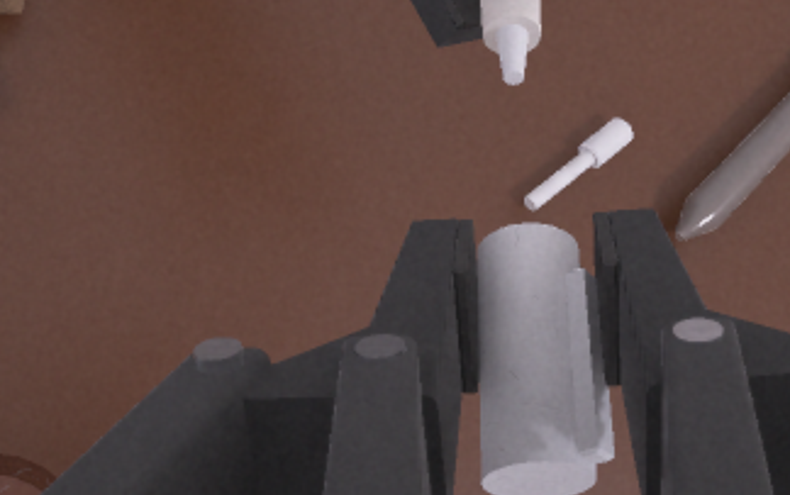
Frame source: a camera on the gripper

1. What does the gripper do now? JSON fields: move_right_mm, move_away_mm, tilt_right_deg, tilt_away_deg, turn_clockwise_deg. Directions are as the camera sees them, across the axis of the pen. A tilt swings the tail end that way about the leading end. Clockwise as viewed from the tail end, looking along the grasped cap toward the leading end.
{"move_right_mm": -0.8, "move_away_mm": -1.8, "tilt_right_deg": 0, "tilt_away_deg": 0, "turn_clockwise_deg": 0}
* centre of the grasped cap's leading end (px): [527, 250]
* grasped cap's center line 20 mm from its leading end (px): [534, 391]
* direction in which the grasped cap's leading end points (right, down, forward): [-0.03, -0.75, 0.66]
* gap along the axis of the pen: 28.0 mm
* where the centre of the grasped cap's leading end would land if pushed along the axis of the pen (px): [519, 85]
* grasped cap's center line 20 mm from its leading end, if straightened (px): [533, 391]
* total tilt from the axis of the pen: 0 degrees
